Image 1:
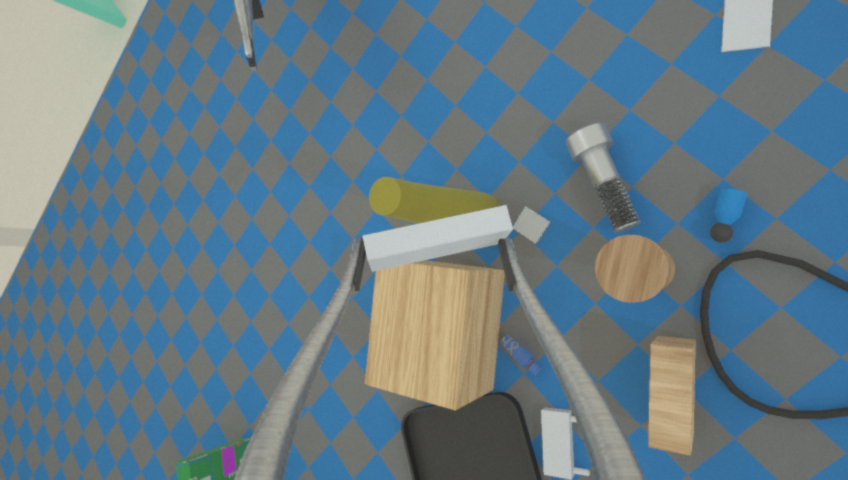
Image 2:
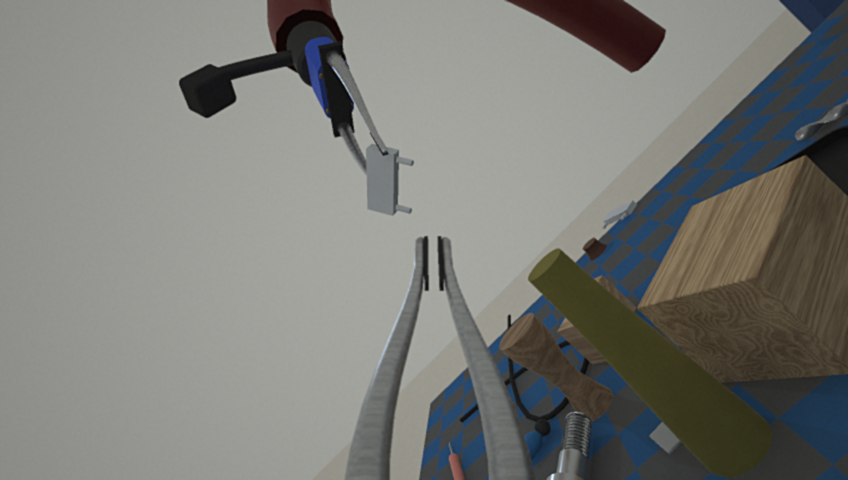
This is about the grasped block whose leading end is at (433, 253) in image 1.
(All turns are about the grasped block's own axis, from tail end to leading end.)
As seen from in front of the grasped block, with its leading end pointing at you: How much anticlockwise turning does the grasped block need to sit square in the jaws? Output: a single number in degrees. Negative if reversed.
13
